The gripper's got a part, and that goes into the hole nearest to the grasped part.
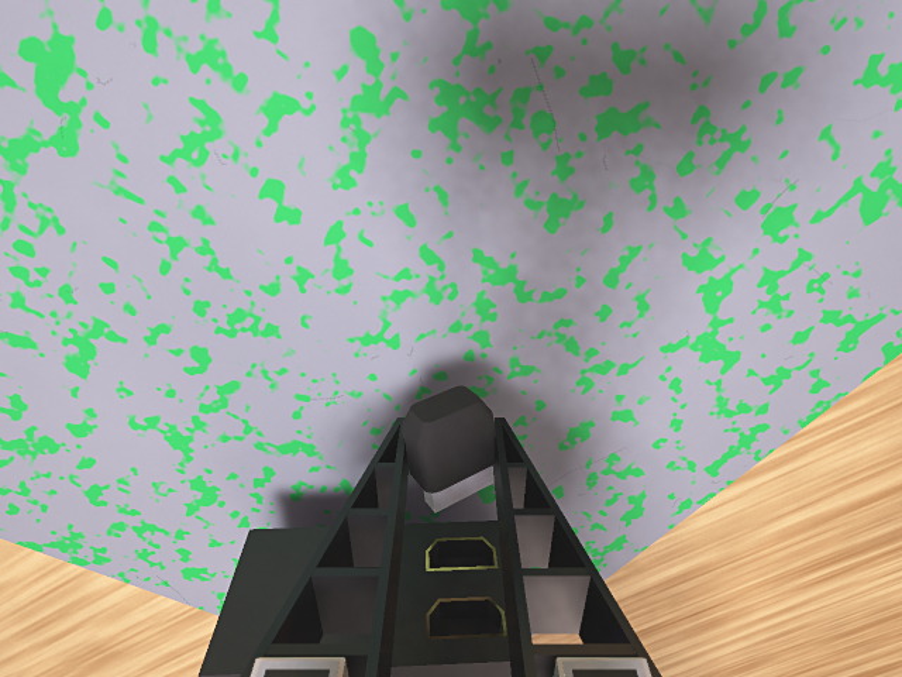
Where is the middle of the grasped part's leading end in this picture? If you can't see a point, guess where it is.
(456, 488)
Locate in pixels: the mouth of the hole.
(460, 553)
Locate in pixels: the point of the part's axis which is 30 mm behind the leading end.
(446, 413)
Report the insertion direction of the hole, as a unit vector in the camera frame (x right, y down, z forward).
[0.00, 0.87, 0.49]
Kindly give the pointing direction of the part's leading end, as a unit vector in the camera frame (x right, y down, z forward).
[0.11, 0.89, 0.44]
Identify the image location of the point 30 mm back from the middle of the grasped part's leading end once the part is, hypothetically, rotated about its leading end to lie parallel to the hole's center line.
(457, 416)
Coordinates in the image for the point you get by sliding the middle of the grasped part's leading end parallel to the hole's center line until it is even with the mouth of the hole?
(456, 548)
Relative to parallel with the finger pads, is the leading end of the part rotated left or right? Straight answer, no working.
Right
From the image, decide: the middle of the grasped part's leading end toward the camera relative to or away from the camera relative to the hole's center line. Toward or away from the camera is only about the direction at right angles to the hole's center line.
Away
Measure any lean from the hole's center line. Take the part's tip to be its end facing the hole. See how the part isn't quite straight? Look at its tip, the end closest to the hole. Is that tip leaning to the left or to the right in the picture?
Right
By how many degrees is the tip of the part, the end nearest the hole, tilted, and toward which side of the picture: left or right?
6° to the right
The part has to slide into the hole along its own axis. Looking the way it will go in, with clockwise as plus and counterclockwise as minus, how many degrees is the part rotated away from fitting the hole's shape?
-28°
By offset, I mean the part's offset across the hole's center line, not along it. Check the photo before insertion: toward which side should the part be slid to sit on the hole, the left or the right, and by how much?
The right, 1.7 mm
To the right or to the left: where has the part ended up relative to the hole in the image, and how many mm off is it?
To the left, 1.7 mm
